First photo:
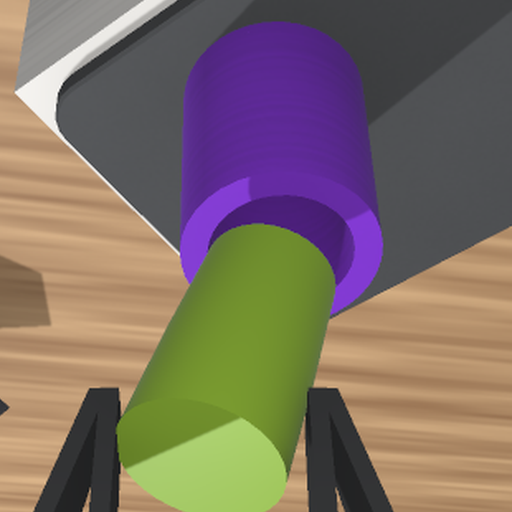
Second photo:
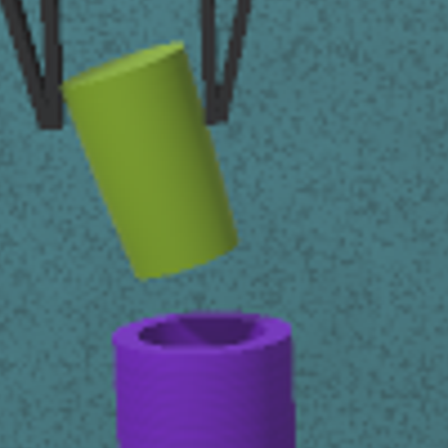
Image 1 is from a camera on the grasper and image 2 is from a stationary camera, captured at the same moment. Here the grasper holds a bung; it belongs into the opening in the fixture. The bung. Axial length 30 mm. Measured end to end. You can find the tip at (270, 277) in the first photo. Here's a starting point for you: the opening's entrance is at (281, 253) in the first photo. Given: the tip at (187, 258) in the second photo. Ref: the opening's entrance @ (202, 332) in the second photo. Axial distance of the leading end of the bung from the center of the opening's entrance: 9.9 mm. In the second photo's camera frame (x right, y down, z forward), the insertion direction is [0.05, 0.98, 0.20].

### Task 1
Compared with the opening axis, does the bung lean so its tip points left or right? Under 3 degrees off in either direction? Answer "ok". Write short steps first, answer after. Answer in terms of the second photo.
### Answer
Tip at (187, 258)
30 mm back along its center line: (121, 65)
If it were straight, that would be at (178, 55)
The difference has a component of 57.5 px left
At about 6.94 px/mm, that's 57.5 / 6.94 = 8.3 mm
Its back end leans asin(8.3 / 30) = 16° that way, so its tip points right
So: Right
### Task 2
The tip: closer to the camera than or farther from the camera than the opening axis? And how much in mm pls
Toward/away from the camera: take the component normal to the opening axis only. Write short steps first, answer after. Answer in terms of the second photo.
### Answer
The second photo: tip at (187, 258), opening at (202, 332)
The first photo: tip at (270, 277), opening at (281, 253)
Let g be the gap along the axis, d the offset away from the second photo's camera, and s the offset to the right in the second photo
s ≈ -1.7 mm
In the second photo it looks 10.8 mm out along the axis: 0.97 g + 0.24 d = 10.8
In the first photo it looks 2.8 mm out along the axis: 0.66 g - 0.75 d + 0.03 s = 2.8
Solving: g = 9.9 mm, d = 4.9 mm
So: 4.9 mm farther
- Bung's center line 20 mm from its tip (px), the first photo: (225, 394)
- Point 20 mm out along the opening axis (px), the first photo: (286, 366)
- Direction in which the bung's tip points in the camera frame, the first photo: [0.28, -0.74, 0.61]
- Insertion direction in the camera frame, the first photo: [0.00, -0.78, 0.63]
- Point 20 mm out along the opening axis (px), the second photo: (196, 197)
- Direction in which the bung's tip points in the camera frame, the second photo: [0.32, 0.93, 0.17]
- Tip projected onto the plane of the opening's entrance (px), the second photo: (190, 324)
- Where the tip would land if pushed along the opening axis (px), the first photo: (268, 223)
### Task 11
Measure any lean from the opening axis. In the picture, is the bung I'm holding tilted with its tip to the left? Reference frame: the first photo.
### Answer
No
